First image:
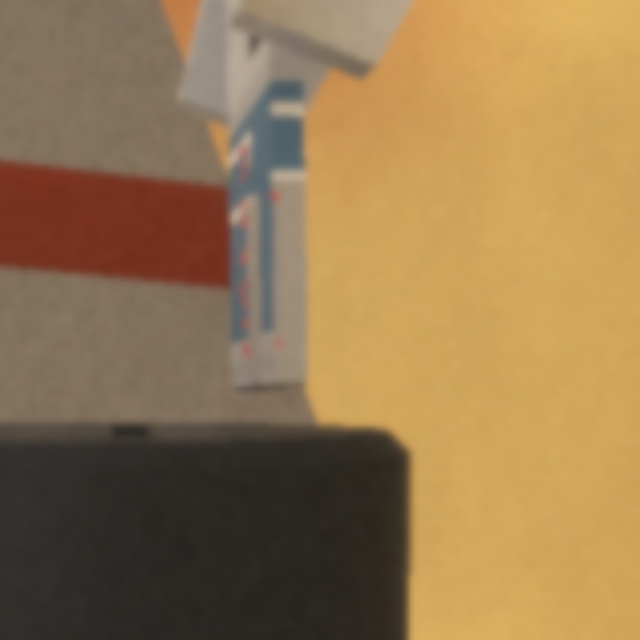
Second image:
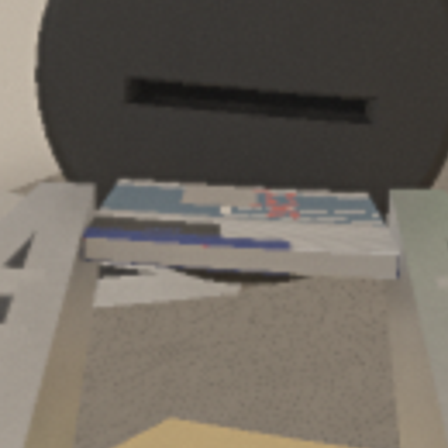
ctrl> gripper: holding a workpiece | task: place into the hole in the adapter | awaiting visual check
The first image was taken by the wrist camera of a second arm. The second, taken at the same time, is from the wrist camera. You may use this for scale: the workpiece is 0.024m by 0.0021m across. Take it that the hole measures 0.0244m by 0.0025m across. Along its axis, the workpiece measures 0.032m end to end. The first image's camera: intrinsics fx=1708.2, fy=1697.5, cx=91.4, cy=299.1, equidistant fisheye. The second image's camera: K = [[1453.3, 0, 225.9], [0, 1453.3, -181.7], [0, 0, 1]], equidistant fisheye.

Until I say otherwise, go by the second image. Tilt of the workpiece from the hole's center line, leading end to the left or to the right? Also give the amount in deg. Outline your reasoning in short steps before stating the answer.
Leading end at [243, 197]
30 mm back along its center line: [241, 253]
If it were straight, that would be at [232, 256]
The difference has a component of 8.2 px to the right
At about 13.1 px/mm, that's 8.2 / 13.1 = 0.6 mm
Its rear end leans asin(0.6 / 30) = 1° that way, so its leading end points to the left
Final answer: 1 degree left
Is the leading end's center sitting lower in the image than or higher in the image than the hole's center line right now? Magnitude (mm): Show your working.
Leading end at [243, 197], hole at [250, 102]
Gap along the axis ≈ 2.8 mm
Pushed straight in, it lands at [243, 193]
Its miss has a component of 91.0 px toward the bottom of the picture
Scale that way ≈ 10.0 px/mm
Offset = 91.0 / 10.0 = 9.1 mm
Final answer: 9.1 mm lower
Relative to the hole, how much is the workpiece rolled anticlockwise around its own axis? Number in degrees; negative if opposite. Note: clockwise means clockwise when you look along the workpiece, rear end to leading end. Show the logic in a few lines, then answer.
Across its leading end, its midline runs from [119, 189] to [366, 204]
Matched to the hole, that would run from [119, 186] to [366, 207]
So it's rolled about 2° anticlockwise
Final answer: 2
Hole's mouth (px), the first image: [133, 429]
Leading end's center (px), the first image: [266, 388]
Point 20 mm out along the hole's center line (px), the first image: [133, 140]
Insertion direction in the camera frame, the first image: [0.00, 1.00, -0.05]
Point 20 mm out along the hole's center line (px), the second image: [245, 122]
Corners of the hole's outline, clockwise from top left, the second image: [128, 78], [375, 100], [372, 125], [126, 103]
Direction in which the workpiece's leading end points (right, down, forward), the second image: [0.02, 0.12, 0.99]
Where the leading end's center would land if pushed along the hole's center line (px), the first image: [266, 429]
